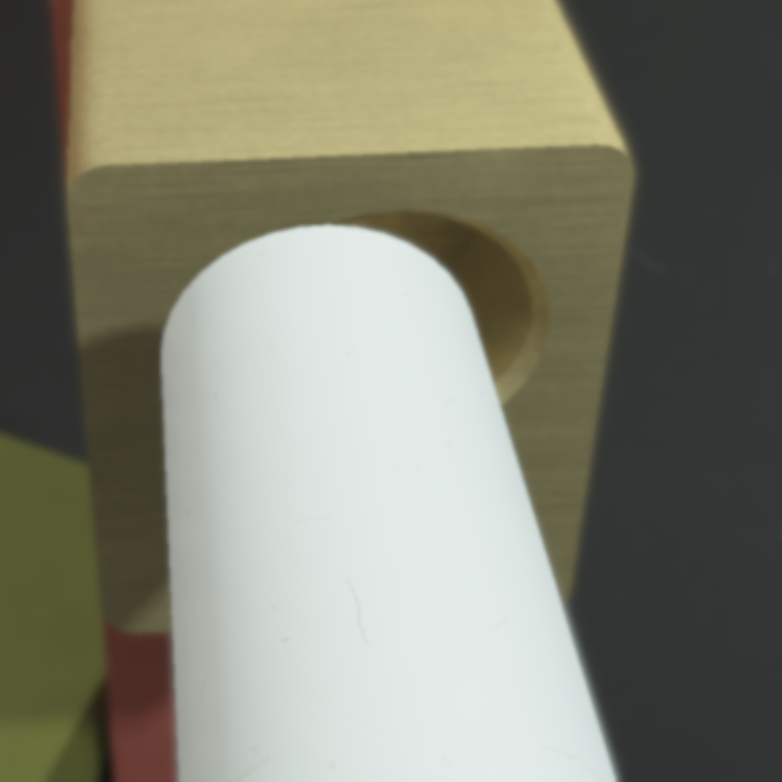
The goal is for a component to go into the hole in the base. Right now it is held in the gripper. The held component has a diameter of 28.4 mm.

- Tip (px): (317, 354)
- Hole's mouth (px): (392, 334)
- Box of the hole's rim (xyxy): [252, 222, 534, 435]
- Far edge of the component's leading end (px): (341, 467)
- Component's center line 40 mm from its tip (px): (382, 730)
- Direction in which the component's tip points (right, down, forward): [0.00, -0.50, 0.87]
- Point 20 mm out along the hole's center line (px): (425, 483)

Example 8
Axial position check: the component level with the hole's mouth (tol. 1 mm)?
No
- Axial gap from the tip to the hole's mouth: 13 mm
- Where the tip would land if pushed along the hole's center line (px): (302, 260)
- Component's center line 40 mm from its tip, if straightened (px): (381, 747)

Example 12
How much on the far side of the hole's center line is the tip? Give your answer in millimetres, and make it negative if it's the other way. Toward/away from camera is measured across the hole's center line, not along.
-11

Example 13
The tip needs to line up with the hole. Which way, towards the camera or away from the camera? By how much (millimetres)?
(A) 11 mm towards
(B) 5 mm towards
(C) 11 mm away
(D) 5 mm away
C

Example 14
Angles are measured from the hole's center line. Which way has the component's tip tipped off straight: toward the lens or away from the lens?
Away from the lens, by 3°.
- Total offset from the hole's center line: 14 mm
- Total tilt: 3 degrees
